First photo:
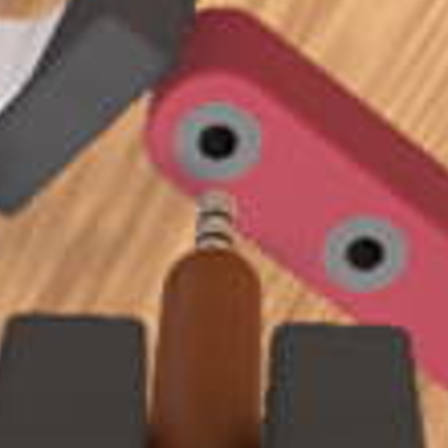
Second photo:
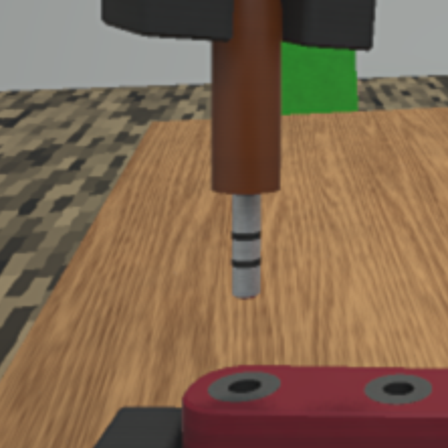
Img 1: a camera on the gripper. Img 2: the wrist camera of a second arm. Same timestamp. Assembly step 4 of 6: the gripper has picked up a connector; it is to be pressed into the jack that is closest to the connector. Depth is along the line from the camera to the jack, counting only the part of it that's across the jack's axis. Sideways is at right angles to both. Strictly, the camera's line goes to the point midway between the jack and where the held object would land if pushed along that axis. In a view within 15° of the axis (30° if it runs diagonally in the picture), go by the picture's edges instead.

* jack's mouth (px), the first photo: (218, 141)
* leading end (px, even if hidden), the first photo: (216, 202)
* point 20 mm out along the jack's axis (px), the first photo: (211, 252)
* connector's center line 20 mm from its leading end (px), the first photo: (209, 335)
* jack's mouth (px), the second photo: (244, 386)
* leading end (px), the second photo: (246, 296)
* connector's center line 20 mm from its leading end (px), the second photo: (246, 141)
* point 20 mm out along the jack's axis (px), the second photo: (245, 235)
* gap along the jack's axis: 12.0 mm
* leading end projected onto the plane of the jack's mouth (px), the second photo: (246, 385)
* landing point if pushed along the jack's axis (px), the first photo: (220, 140)
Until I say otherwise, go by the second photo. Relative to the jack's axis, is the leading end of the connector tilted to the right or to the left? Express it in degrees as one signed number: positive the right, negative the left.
0
